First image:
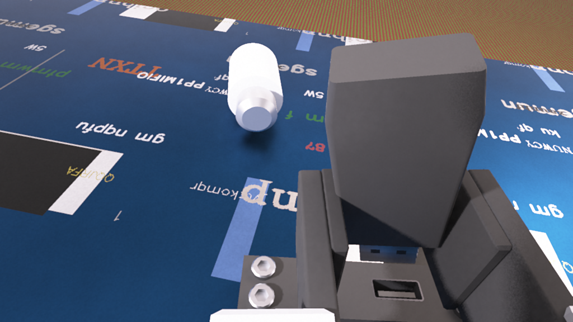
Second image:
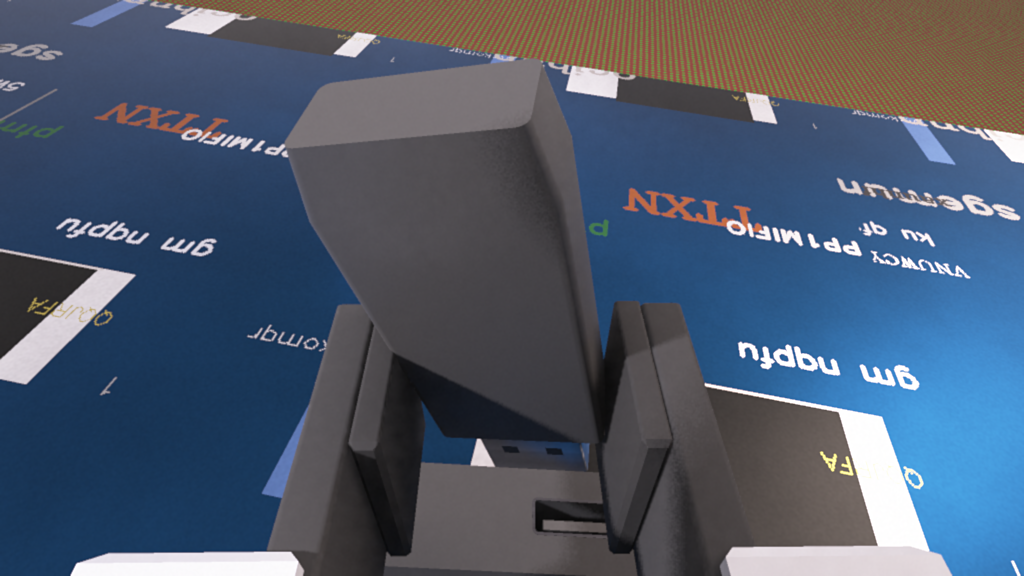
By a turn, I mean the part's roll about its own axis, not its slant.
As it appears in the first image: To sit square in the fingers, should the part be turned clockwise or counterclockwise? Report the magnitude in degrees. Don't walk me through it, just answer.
9° counterclockwise
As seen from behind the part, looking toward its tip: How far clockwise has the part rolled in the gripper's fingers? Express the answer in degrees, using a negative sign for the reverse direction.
9
